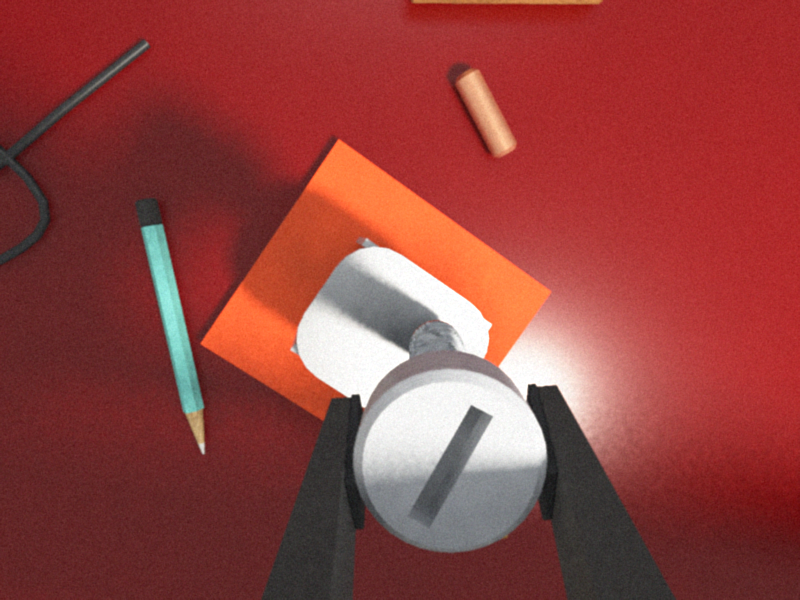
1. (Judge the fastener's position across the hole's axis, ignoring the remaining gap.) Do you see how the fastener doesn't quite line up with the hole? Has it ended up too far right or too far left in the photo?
It's ended up too far left.
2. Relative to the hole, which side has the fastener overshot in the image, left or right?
Left
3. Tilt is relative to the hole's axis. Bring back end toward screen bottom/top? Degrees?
Toward screen top, 2°
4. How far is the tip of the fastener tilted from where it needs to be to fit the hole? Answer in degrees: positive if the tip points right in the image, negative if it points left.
+9°
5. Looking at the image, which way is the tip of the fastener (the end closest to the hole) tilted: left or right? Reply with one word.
right
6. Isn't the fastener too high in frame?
Yes
